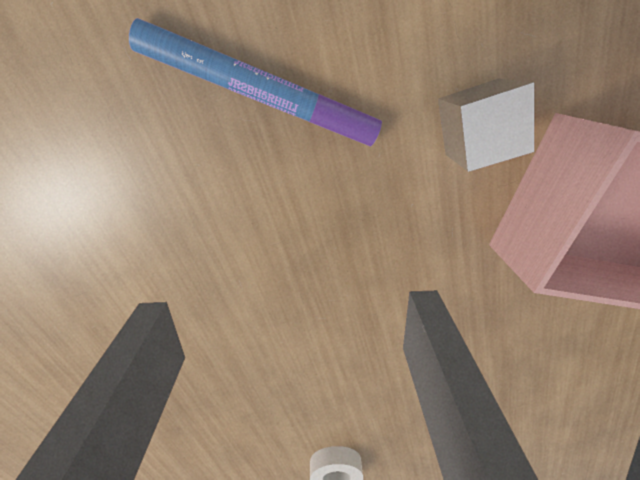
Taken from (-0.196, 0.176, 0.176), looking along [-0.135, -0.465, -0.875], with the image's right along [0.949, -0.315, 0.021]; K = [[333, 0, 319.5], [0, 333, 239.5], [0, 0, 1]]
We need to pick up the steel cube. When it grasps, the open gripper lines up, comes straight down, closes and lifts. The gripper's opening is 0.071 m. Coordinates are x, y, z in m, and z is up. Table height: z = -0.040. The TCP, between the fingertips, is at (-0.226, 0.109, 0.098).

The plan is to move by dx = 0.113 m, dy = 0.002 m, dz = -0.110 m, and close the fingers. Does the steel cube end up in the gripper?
Yes.
